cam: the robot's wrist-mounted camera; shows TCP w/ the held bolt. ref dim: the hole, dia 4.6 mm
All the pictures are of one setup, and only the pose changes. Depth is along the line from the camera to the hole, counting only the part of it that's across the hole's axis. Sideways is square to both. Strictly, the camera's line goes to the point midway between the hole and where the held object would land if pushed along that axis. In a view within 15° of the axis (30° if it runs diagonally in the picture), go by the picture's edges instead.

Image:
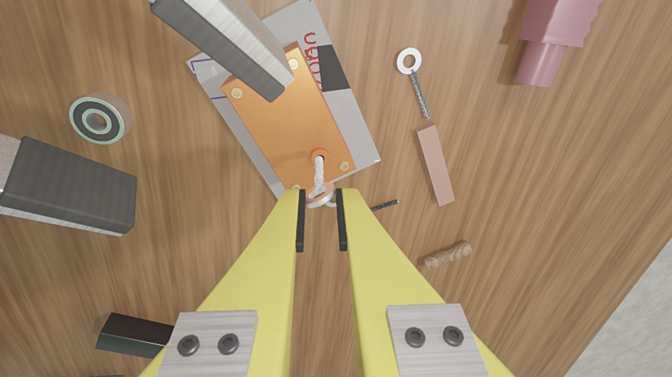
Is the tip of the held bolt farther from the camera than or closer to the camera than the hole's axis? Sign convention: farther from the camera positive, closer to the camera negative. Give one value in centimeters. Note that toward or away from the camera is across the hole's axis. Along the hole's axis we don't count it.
-0.36
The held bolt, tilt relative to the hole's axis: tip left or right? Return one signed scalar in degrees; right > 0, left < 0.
4
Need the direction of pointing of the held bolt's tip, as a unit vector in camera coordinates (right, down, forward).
[-0.04, -0.45, 0.89]

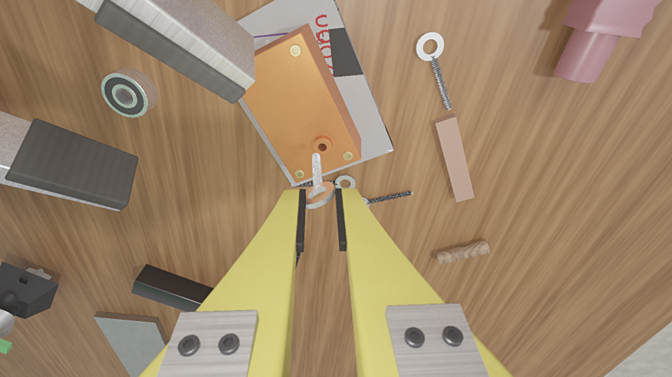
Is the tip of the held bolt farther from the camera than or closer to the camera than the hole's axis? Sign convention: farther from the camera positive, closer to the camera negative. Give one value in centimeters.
-0.01
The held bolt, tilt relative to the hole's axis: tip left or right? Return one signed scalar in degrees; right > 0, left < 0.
-7
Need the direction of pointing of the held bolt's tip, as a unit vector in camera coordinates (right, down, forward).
[-0.07, -0.49, 0.87]

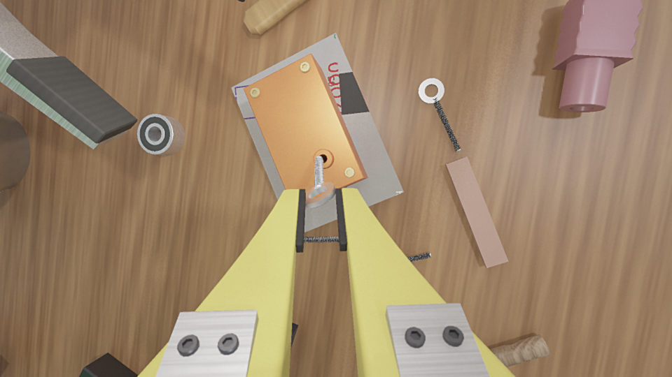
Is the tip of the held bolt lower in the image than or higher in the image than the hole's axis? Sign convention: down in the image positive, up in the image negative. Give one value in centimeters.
0.05
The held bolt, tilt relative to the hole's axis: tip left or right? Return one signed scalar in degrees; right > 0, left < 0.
-12
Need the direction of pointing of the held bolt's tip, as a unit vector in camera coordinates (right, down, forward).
[-0.04, -0.45, 0.89]

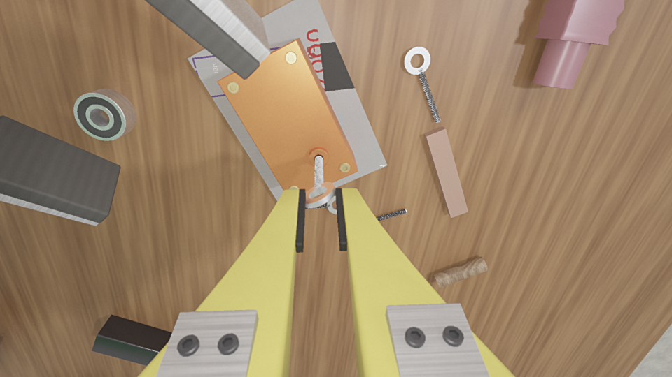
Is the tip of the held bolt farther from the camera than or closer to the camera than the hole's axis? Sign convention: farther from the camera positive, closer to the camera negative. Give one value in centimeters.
0.00
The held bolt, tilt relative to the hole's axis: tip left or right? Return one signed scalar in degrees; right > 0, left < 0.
0
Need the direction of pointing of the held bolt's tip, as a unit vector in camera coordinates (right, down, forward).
[-0.04, -0.45, 0.89]

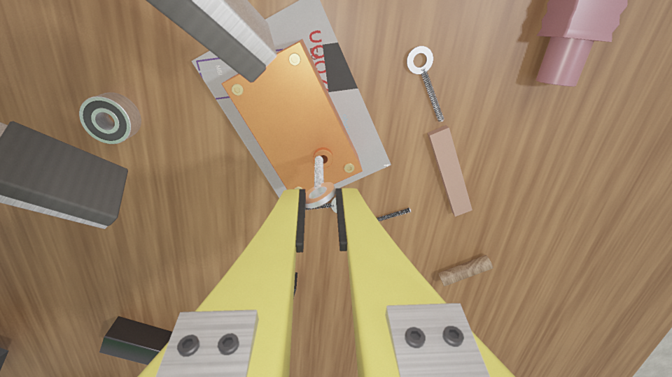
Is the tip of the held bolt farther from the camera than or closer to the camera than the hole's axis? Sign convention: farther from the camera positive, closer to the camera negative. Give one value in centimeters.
-0.06
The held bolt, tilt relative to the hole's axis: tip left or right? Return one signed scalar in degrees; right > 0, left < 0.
0
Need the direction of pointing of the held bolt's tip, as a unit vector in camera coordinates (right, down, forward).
[-0.04, -0.45, 0.89]

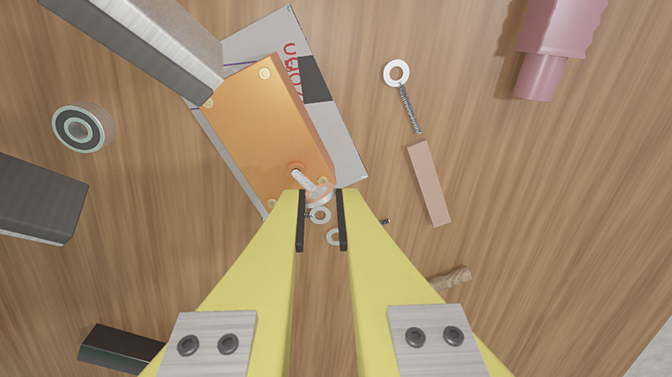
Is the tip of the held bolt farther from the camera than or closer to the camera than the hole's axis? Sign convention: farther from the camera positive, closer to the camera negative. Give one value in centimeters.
0.00
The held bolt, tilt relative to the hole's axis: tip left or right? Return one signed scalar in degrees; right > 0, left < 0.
-16
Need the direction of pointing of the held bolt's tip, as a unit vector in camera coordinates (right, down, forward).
[-0.35, -0.28, 0.90]

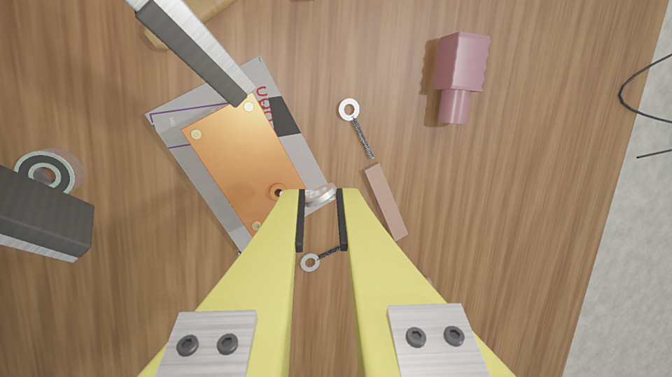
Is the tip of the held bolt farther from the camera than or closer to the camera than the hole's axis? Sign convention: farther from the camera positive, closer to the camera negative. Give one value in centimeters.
-0.41
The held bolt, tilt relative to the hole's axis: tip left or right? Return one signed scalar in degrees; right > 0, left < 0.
-19
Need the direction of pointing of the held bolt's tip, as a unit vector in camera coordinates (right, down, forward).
[-0.51, 0.01, 0.86]
